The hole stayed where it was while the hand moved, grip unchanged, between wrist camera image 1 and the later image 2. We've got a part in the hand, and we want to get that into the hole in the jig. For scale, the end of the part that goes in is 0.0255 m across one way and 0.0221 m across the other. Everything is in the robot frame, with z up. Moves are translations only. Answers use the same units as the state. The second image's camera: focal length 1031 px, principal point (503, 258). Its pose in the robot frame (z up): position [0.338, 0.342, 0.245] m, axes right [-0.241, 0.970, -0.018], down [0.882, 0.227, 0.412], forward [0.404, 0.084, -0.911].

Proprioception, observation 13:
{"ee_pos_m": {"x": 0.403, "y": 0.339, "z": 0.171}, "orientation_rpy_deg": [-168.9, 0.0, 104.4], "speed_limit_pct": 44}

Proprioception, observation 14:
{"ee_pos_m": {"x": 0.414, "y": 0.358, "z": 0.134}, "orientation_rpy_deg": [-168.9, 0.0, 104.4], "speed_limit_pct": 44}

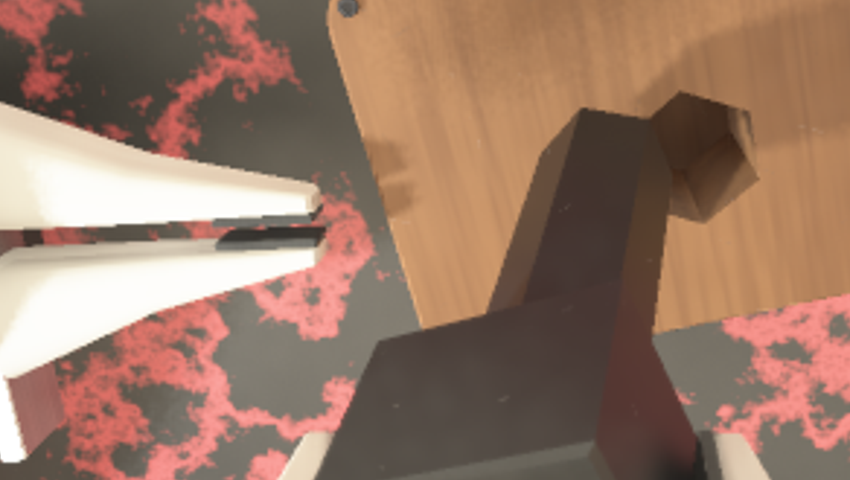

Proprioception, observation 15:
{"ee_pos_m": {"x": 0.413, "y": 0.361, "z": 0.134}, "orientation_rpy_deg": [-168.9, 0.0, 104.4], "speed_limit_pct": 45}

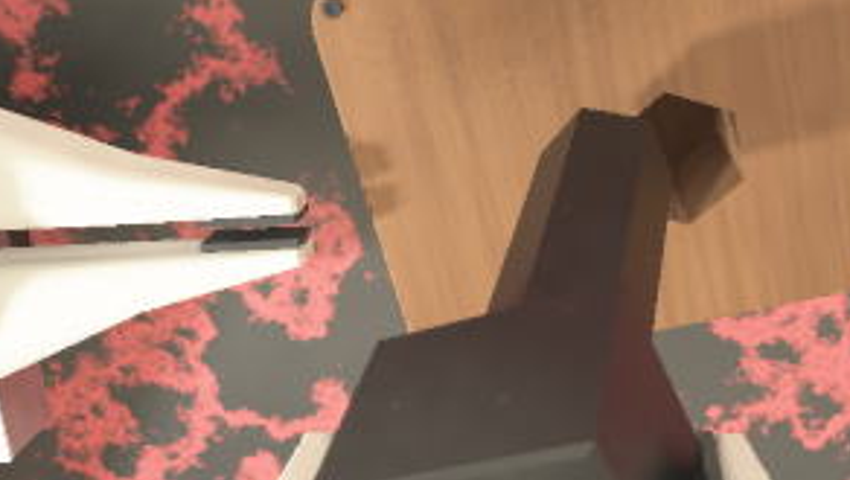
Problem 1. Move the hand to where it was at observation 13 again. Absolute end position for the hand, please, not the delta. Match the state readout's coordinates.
{"x": 0.403, "y": 0.339, "z": 0.171}
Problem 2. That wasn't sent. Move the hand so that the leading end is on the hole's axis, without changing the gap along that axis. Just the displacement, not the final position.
{"x": 0.000, "y": 0.016, "z": 0.000}
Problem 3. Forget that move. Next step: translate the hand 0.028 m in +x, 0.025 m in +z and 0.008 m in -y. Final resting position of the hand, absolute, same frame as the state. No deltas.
{"x": 0.441, "y": 0.353, "z": 0.159}
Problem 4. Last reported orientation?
[-168.9, 0.0, 104.4]
